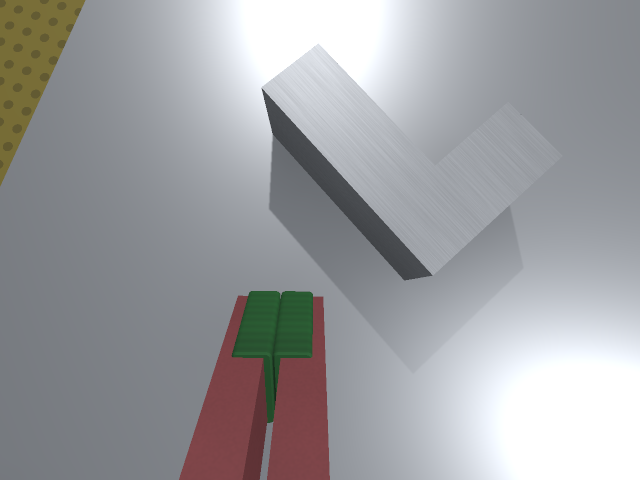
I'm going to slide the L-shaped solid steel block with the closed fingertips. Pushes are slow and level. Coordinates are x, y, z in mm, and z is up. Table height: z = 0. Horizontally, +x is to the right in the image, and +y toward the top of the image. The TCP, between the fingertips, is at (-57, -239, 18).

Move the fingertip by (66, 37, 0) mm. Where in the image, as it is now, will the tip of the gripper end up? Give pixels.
(468, 217)

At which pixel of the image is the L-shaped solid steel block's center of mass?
(397, 173)

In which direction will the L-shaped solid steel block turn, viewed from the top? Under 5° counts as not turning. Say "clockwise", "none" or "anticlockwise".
anticlockwise
